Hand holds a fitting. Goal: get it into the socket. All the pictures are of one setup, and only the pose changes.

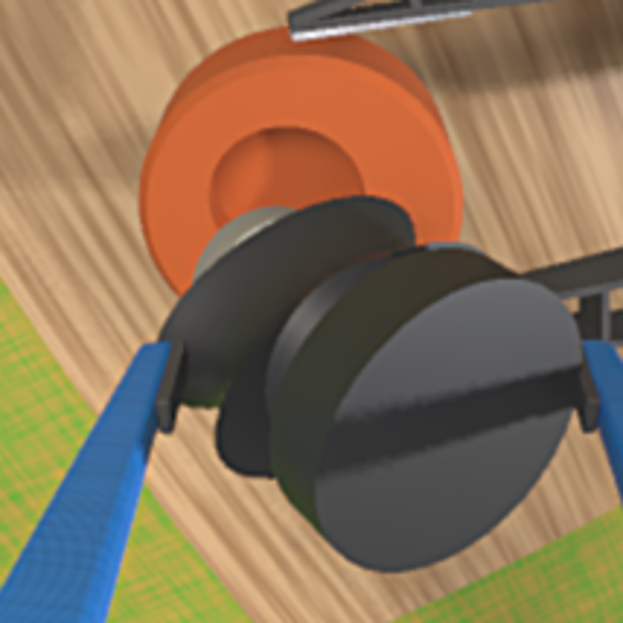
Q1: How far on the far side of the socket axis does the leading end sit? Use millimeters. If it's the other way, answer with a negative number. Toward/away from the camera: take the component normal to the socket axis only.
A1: 1.6
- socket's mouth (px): x=286, y=199

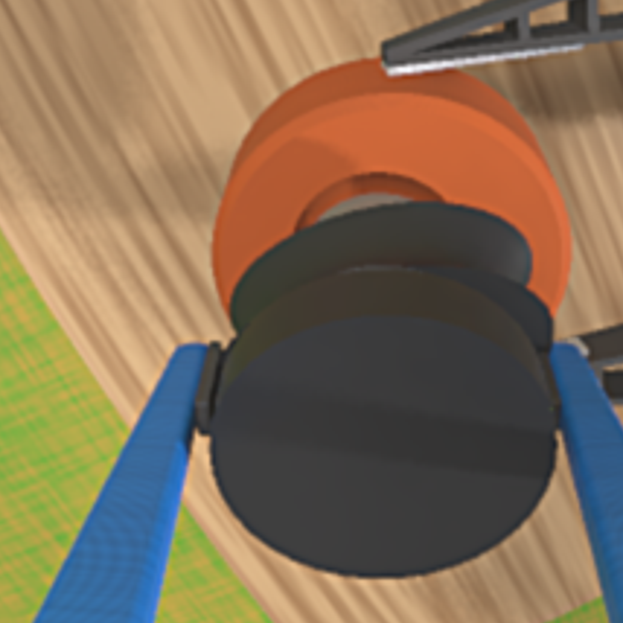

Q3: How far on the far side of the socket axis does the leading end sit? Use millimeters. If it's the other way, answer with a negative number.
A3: 0.0
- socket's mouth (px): x=378, y=252

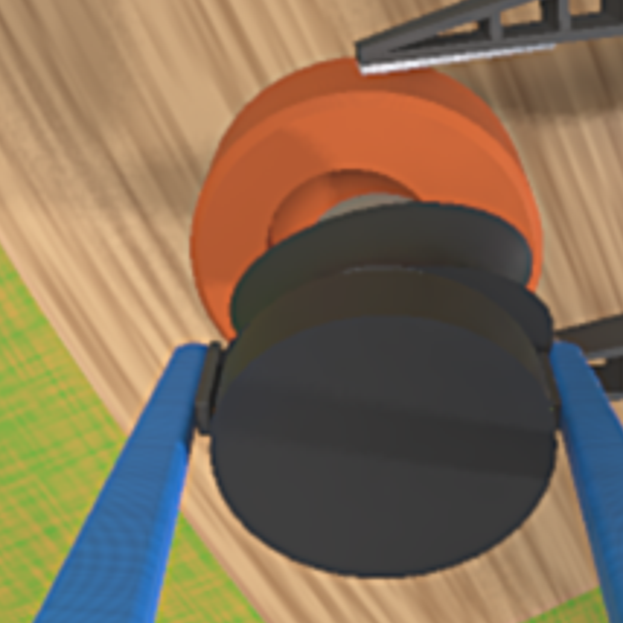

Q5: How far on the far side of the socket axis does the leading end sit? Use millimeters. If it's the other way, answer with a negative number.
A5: -1.0
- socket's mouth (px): x=352, y=247

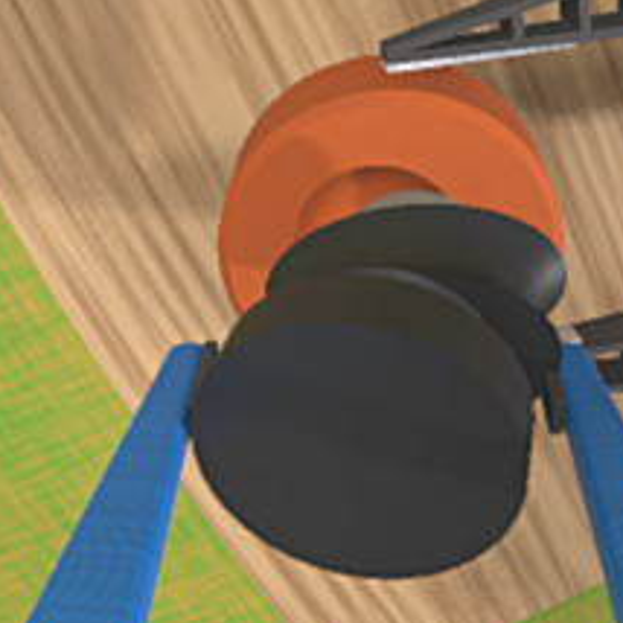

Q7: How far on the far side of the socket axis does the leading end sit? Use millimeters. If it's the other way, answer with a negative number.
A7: -2.6
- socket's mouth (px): x=377, y=242

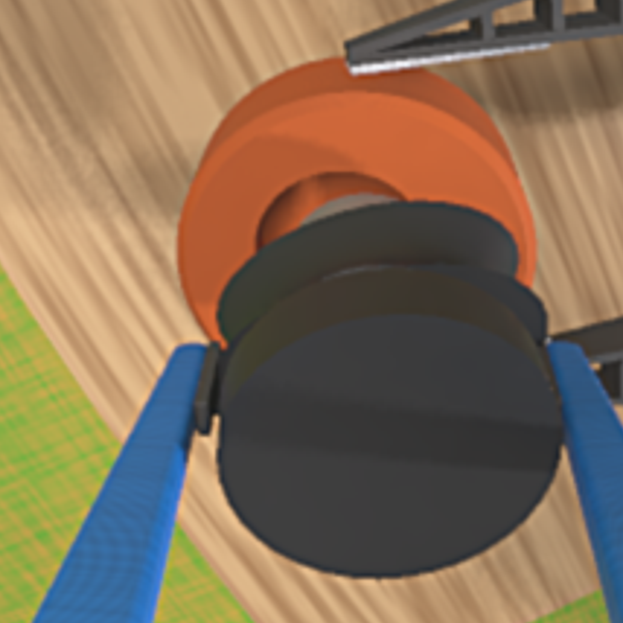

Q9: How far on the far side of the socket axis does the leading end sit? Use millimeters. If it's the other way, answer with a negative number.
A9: 0.1
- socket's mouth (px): x=341, y=251

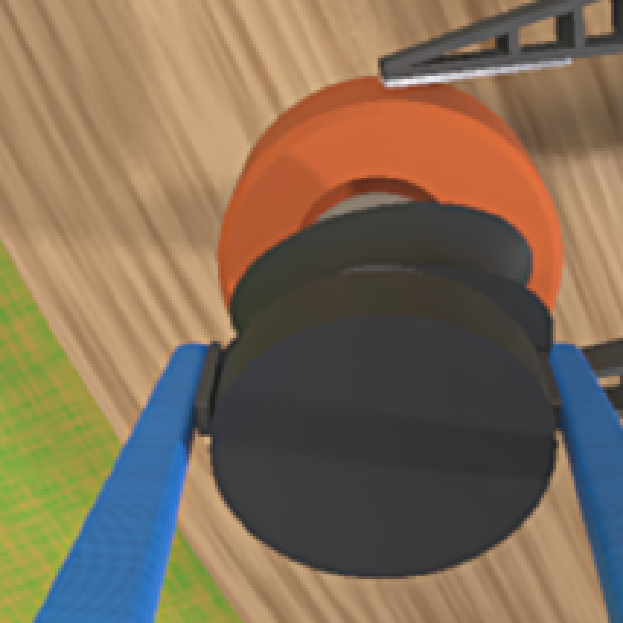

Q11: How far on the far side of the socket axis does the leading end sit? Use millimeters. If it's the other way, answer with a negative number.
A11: -3.8
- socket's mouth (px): x=377, y=255

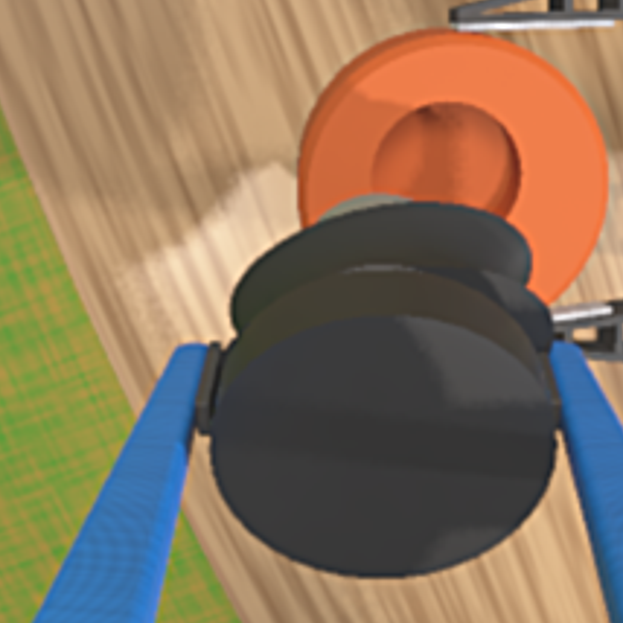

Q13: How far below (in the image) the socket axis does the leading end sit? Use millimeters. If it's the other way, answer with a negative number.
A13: 9.4
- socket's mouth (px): x=447, y=176
